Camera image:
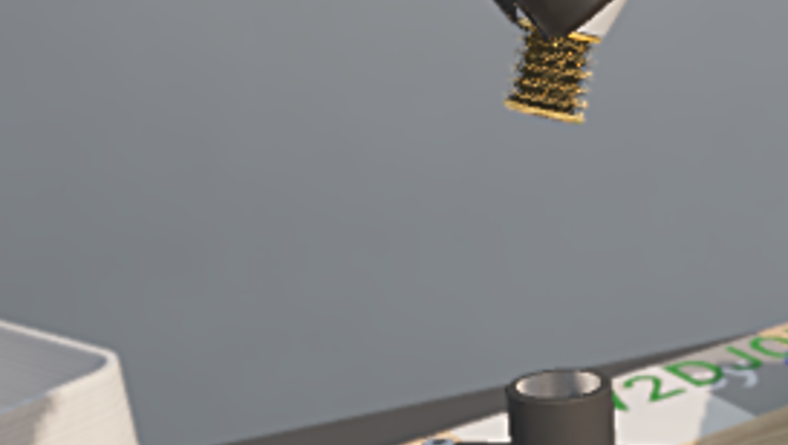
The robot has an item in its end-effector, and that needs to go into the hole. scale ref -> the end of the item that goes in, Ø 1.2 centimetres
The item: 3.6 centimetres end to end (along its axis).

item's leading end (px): [542, 114]
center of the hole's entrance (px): [559, 384]
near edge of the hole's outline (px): [560, 397]
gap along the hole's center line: 0.040 m

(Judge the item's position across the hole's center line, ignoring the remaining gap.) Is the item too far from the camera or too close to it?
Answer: Too close to the camera, by 2 mm.

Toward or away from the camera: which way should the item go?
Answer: Away from the camera

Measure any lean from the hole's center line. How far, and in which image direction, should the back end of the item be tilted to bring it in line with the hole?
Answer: 15.6° to the left

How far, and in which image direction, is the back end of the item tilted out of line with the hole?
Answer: 15.6° to the right

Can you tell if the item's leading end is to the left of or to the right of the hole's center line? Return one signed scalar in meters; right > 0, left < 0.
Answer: 0.000
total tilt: 15.9°
